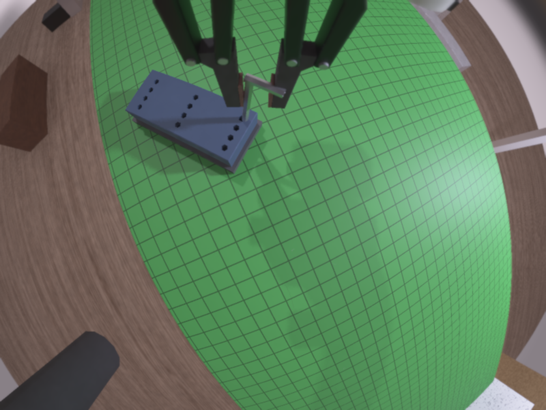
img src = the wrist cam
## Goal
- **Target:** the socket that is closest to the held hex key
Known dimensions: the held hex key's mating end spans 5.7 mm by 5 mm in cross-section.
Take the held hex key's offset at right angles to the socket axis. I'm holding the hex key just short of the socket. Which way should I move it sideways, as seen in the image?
Left.

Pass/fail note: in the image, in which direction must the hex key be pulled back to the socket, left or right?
Left

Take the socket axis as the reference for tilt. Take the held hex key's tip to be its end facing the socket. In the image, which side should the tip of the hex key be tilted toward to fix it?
Right

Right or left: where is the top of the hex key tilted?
right

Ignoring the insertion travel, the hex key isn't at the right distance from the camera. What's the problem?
It's too close to the camera.

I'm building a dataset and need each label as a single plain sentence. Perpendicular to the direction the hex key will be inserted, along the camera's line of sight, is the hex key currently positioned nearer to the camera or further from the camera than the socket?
It is positioned nearer to the camera.
